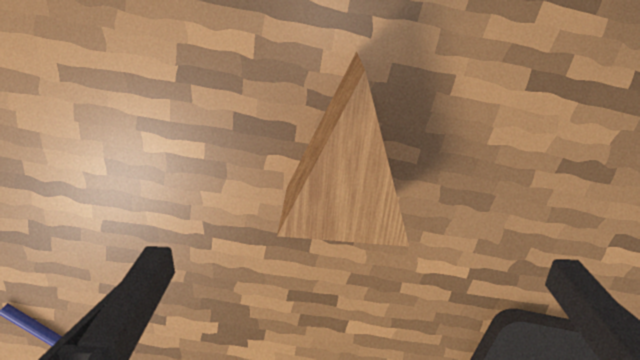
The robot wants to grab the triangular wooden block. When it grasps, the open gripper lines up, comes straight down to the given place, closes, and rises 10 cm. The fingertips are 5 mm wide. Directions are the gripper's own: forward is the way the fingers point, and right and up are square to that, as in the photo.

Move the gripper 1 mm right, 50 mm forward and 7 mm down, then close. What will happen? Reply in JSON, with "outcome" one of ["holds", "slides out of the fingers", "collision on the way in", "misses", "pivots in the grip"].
{"outcome": "holds"}
